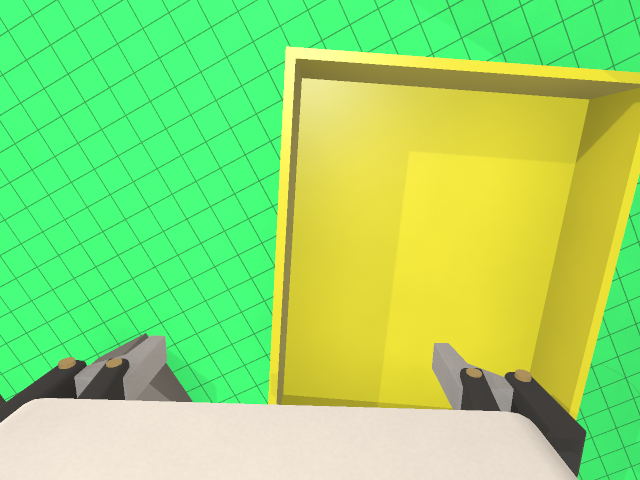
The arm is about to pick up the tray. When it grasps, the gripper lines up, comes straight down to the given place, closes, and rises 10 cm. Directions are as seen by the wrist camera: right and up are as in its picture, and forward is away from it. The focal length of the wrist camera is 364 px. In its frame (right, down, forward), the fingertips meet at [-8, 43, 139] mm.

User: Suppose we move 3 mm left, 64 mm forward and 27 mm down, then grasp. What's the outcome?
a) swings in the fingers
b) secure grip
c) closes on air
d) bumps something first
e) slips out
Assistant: b
